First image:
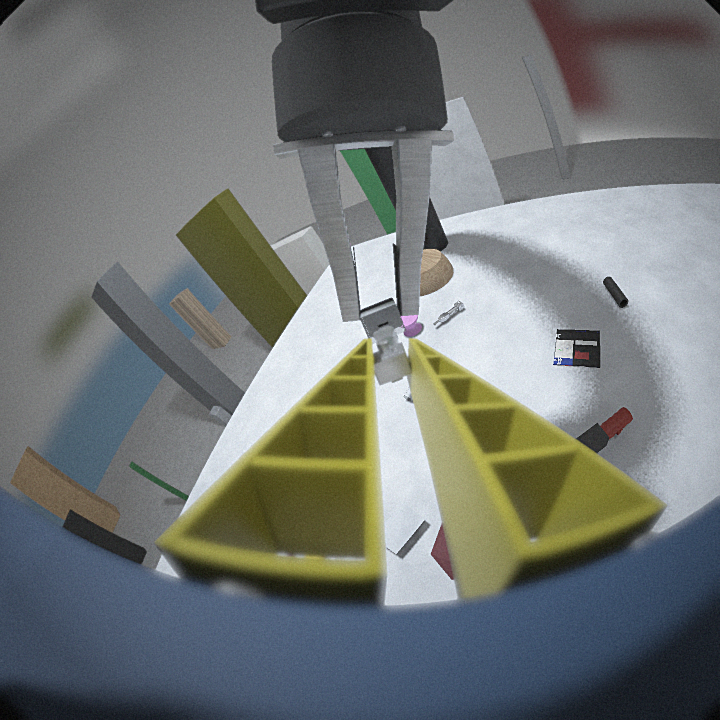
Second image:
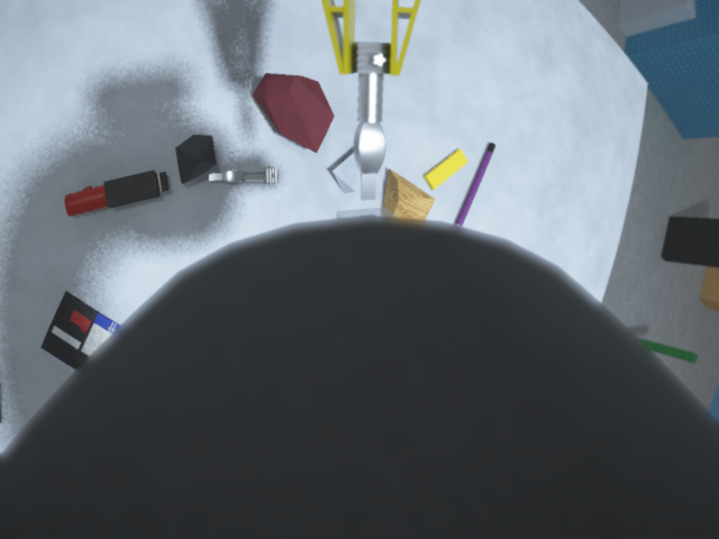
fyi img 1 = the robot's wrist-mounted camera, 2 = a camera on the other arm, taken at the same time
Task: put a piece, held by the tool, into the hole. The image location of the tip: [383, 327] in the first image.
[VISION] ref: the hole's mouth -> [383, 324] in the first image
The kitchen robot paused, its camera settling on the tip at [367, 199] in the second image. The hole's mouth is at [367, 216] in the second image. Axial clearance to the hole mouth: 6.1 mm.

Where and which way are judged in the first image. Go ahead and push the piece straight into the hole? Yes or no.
Yes. It's lined up and straight, so slide it straight in.

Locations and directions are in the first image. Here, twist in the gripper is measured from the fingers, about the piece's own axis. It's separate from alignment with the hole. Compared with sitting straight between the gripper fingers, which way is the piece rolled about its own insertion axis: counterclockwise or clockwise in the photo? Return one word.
counterclockwise

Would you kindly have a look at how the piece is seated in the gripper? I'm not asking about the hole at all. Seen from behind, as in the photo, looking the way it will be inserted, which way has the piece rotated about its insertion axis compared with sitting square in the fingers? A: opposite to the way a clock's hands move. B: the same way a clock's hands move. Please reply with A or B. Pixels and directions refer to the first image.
A

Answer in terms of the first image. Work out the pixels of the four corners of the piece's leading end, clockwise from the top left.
[378, 328], [388, 324], [389, 326], [379, 330]

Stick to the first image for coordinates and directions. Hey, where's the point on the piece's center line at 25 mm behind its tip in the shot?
[387, 343]

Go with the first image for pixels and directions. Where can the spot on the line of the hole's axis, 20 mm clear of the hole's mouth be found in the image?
[385, 335]

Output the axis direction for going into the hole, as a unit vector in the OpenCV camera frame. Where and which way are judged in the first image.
[0.01, -0.34, 0.94]

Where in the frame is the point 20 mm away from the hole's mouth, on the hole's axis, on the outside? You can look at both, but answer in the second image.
[368, 160]

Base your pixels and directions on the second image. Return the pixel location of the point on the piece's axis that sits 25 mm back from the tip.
[369, 127]

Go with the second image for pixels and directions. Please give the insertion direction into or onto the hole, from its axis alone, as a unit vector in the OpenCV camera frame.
[-0.02, 0.88, 0.48]

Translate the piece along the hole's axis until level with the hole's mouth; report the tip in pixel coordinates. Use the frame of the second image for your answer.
[367, 216]

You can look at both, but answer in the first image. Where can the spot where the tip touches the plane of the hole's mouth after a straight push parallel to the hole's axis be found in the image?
[383, 324]

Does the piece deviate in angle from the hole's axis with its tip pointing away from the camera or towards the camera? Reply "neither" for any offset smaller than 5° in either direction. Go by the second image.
neither

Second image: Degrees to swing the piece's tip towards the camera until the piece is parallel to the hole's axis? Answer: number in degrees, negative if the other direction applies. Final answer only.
0
